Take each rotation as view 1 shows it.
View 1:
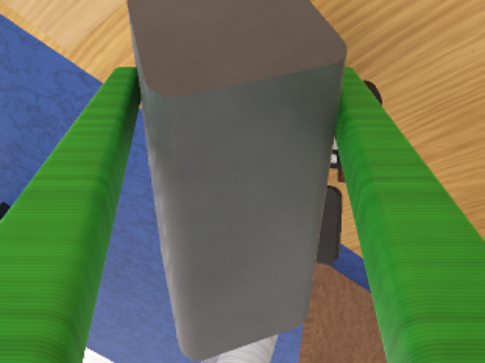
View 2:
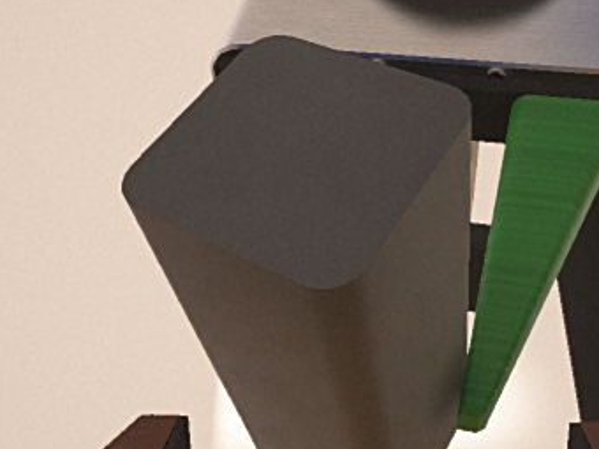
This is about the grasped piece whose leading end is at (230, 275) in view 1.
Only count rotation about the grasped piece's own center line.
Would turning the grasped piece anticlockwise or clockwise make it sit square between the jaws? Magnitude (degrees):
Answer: clockwise, 17°

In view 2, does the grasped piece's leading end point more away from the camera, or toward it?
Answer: toward

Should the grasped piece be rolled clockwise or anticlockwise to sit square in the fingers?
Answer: clockwise
